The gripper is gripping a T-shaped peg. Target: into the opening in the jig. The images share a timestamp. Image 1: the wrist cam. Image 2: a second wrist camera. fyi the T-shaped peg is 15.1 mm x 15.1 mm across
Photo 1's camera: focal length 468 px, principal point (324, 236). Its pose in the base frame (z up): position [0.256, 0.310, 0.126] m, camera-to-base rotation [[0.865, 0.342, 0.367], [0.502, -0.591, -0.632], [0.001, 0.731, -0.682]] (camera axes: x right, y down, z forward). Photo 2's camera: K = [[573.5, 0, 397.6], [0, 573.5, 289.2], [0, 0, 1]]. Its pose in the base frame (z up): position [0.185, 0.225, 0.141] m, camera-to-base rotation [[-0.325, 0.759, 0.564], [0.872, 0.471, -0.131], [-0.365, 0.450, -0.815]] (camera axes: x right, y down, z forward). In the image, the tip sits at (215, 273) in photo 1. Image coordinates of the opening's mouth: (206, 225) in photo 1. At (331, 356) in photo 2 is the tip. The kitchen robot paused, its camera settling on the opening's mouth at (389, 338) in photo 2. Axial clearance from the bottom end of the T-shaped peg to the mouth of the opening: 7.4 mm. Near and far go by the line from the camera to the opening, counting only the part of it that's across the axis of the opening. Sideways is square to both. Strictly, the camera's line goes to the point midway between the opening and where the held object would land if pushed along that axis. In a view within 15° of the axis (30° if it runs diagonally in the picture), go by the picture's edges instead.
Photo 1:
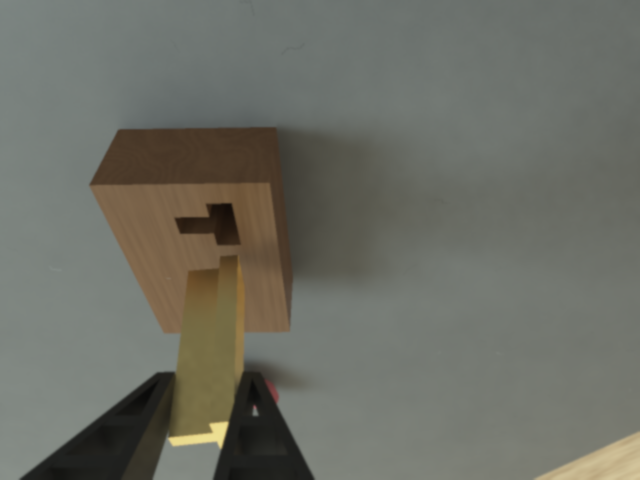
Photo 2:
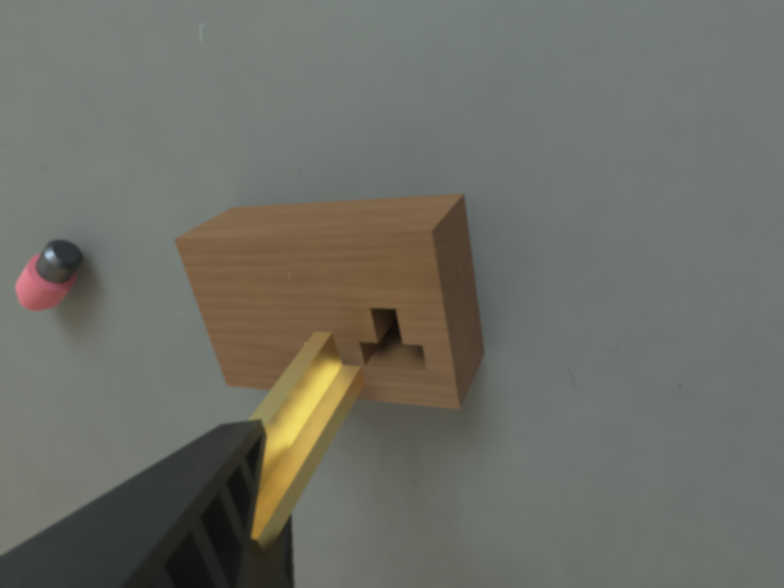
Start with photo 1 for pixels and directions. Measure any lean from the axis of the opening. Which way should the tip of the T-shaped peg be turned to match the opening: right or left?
Right
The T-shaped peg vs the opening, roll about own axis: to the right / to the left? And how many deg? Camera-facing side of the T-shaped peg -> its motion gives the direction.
1° right
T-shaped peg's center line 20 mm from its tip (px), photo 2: (292, 414)
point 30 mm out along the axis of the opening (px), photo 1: (185, 313)
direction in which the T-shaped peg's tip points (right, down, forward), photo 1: [-0.11, -0.72, 0.69]
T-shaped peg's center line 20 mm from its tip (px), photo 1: (211, 331)
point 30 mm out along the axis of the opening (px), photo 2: (333, 415)
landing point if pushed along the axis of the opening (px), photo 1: (219, 254)
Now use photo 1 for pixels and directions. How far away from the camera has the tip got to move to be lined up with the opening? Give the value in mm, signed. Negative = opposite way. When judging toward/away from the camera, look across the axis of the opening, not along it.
-11.8
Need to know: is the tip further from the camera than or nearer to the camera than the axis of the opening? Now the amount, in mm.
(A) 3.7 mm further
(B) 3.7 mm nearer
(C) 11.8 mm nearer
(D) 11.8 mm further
D
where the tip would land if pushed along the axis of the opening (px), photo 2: (344, 341)
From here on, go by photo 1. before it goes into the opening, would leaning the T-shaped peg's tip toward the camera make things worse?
no
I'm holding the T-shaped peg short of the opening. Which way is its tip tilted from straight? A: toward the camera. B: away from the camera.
B
